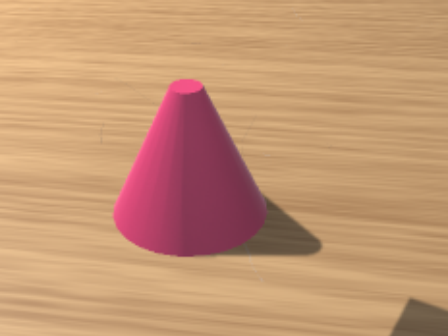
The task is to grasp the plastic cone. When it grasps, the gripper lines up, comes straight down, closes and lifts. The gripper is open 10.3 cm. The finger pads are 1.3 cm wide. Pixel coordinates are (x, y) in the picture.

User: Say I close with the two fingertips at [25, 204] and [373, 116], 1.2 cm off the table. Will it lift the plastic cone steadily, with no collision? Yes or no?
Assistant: Yes
